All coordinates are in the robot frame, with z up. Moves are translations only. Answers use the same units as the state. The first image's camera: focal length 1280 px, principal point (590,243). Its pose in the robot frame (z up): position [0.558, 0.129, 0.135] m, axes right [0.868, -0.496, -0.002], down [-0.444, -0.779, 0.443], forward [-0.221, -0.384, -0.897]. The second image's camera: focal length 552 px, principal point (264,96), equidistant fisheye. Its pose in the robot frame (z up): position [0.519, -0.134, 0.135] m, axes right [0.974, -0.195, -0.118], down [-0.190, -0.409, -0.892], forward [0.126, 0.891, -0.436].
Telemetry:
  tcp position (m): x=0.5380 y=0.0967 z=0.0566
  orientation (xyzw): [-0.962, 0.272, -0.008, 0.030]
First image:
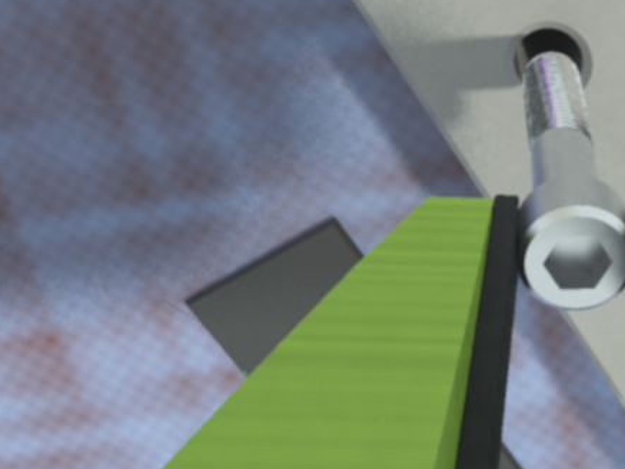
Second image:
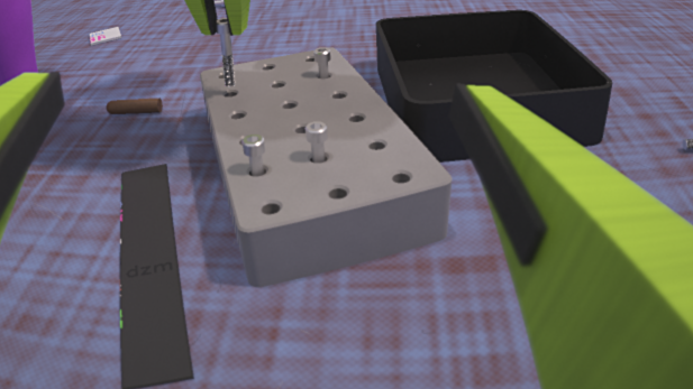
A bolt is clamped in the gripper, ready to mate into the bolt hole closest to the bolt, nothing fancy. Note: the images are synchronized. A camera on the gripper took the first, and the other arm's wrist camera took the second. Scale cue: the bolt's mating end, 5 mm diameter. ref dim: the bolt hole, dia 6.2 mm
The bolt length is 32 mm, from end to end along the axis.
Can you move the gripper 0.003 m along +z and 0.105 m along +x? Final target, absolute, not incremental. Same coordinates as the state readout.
x=0.6430 y=0.0967 z=0.0596
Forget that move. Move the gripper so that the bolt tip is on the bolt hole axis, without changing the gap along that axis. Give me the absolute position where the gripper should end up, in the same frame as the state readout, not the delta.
x=0.5375 y=0.0967 z=0.0566
